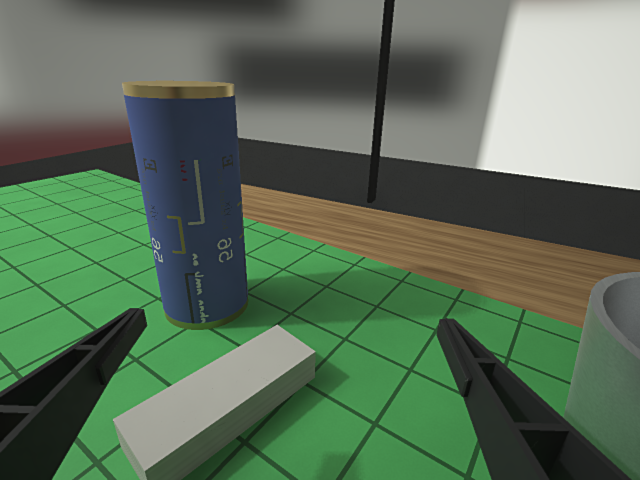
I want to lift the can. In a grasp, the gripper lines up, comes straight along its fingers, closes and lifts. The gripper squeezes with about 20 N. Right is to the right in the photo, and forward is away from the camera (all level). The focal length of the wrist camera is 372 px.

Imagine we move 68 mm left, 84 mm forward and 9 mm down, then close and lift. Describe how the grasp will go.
It slips out as the fingers close.
